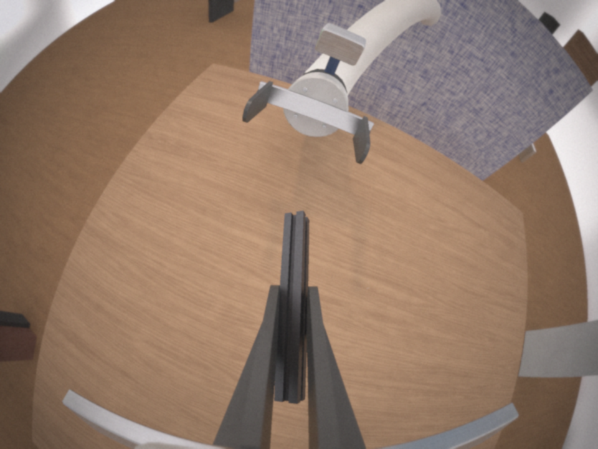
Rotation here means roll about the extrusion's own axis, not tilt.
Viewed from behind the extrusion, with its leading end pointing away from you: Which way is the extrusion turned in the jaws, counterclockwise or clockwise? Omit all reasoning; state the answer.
counterclockwise

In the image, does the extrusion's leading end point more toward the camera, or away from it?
away

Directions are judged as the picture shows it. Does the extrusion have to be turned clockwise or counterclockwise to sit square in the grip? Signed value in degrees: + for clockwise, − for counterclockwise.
21
